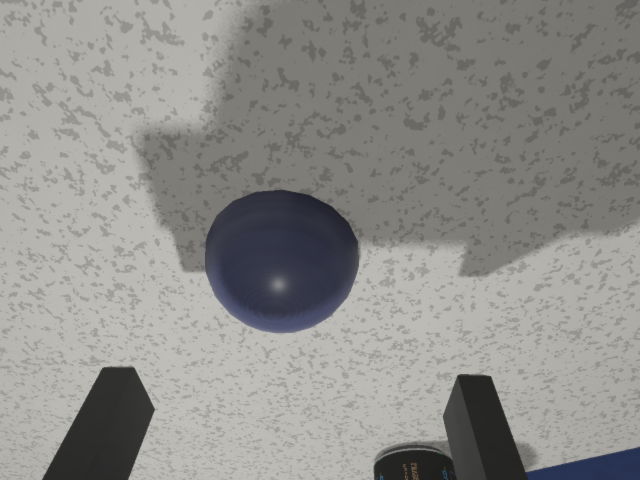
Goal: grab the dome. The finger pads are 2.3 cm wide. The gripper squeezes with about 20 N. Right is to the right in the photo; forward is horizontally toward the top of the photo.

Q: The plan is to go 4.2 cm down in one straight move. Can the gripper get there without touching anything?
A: Yes.
